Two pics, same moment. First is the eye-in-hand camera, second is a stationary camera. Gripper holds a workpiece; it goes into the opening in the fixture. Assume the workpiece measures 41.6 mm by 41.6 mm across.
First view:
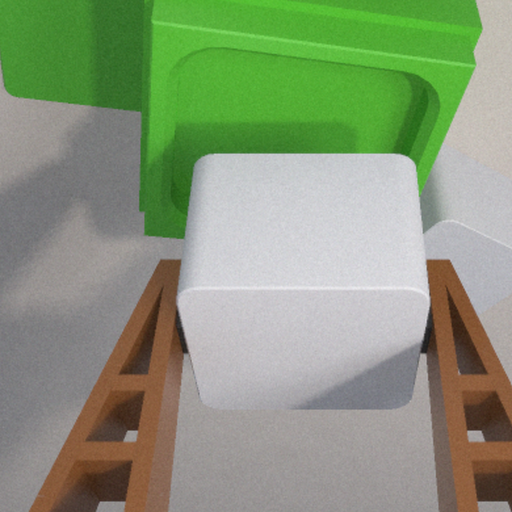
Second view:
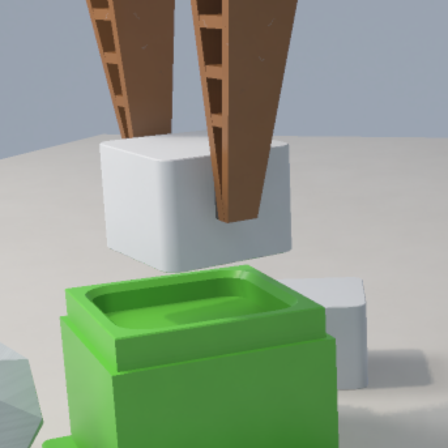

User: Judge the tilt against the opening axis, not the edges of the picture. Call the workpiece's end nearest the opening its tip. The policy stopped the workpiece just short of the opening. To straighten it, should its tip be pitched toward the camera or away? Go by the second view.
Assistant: Its tip should be pitched toward the camera.
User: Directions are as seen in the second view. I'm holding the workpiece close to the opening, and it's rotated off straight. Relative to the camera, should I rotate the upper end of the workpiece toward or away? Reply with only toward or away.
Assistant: away
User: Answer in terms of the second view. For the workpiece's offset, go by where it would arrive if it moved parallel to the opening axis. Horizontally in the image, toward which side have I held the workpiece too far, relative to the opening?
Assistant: The right.
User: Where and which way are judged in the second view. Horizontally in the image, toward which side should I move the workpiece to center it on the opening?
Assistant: The left.
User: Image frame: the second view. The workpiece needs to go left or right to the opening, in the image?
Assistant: Left
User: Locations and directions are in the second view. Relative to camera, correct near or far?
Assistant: Near
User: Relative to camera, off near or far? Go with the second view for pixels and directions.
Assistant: Far
